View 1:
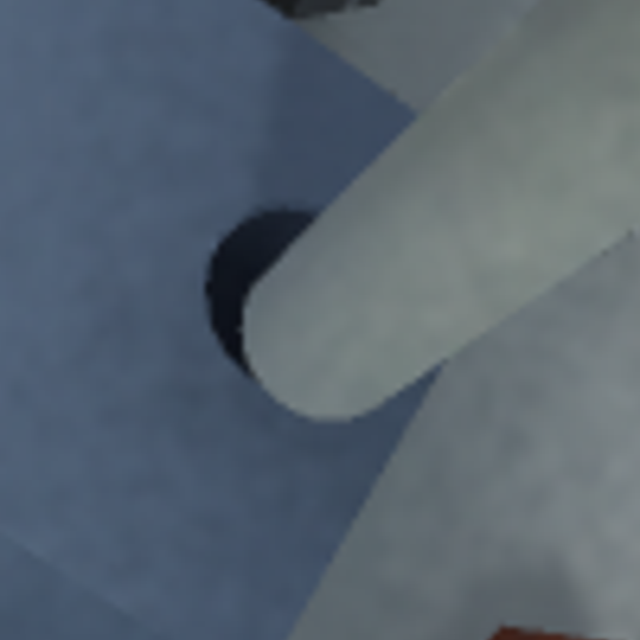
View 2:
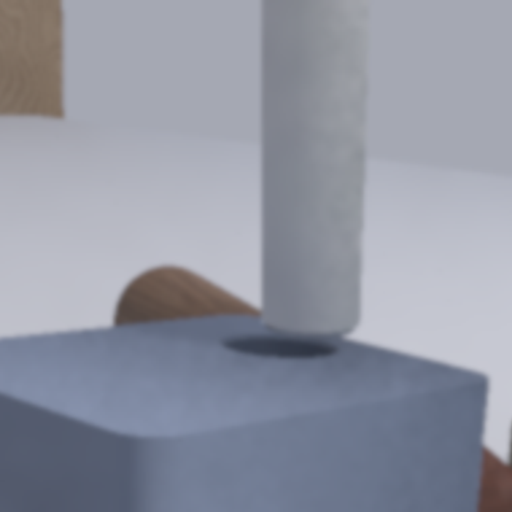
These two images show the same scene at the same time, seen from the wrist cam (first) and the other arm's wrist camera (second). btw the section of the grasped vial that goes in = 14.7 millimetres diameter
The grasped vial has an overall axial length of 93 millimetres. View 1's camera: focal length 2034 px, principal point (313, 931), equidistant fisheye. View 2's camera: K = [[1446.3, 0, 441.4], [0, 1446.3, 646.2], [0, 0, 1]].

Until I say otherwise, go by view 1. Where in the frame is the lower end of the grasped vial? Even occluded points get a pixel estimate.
(322, 339)

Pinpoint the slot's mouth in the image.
(299, 297)

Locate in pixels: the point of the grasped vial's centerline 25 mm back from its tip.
(431, 247)

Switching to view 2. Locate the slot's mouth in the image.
(279, 345)

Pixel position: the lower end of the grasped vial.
(310, 326)

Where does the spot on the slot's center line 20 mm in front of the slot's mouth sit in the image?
(285, 207)

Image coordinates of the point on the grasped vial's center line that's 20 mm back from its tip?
(312, 187)

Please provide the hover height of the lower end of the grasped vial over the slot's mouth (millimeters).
3.2 mm

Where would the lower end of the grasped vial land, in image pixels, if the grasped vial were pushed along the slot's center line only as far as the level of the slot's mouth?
(309, 348)

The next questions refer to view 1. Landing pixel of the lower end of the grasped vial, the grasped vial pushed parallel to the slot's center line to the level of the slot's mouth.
(307, 348)

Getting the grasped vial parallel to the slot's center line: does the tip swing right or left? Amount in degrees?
Left, 4.0°

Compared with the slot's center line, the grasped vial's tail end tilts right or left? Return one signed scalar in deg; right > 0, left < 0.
-4.0

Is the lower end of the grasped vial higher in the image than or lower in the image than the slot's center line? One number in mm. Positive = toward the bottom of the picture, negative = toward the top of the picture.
4.5

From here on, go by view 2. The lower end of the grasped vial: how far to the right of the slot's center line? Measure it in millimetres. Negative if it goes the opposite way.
4.5

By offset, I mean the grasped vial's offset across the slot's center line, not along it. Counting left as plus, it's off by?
-4.5 mm
